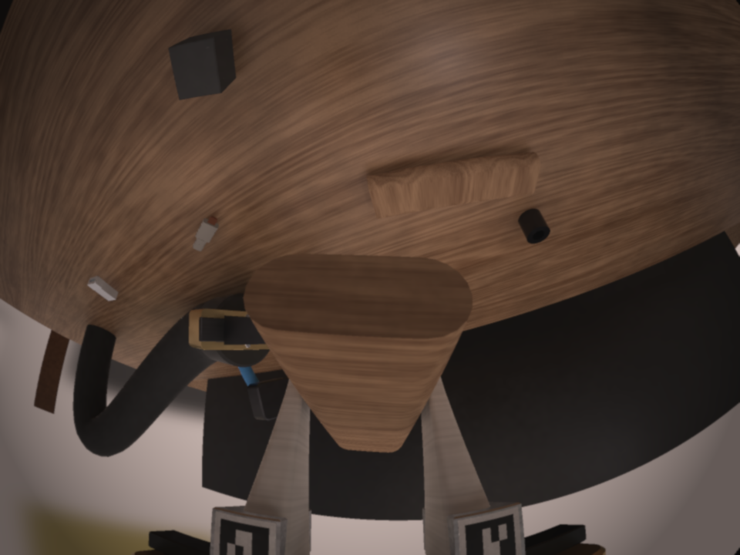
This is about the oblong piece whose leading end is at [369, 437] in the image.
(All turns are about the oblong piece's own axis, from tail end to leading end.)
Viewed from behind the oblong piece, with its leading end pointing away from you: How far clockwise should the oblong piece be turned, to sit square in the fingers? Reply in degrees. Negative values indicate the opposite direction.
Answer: -5.4
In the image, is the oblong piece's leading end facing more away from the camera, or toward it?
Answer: Away
